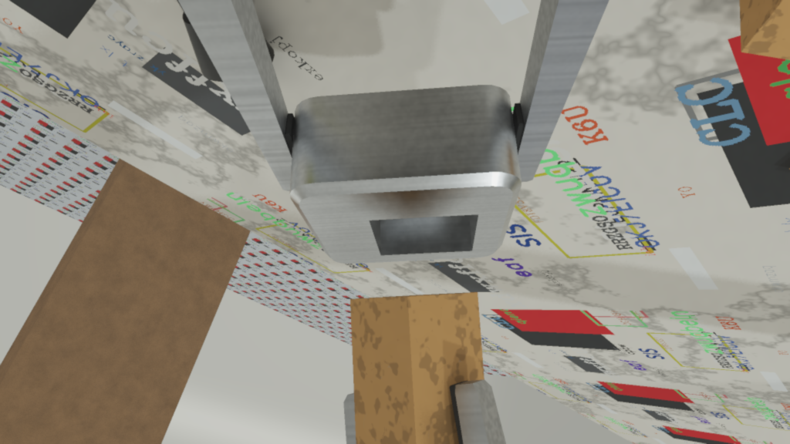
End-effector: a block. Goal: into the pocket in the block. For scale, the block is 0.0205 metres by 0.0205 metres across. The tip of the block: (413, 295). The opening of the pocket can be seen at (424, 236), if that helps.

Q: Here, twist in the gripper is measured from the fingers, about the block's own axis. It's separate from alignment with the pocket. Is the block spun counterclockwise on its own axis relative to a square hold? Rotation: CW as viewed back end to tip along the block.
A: yes

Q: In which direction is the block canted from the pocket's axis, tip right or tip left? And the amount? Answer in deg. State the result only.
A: 1° left

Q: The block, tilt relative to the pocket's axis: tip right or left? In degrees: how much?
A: 1° left

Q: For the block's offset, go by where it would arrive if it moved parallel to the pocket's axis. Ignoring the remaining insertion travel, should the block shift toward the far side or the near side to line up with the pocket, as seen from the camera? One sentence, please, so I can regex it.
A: It should shift toward the near side.

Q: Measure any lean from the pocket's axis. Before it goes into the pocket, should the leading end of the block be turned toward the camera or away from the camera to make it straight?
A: away

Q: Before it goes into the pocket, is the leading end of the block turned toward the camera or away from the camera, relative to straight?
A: toward

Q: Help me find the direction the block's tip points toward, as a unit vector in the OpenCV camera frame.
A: [-0.05, -0.99, 0.14]

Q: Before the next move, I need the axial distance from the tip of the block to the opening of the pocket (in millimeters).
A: 14

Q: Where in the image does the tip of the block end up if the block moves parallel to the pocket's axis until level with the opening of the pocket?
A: (410, 239)

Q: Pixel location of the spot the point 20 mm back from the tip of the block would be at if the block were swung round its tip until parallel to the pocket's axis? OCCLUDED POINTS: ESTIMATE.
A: (416, 388)

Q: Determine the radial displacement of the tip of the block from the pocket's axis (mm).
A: 4
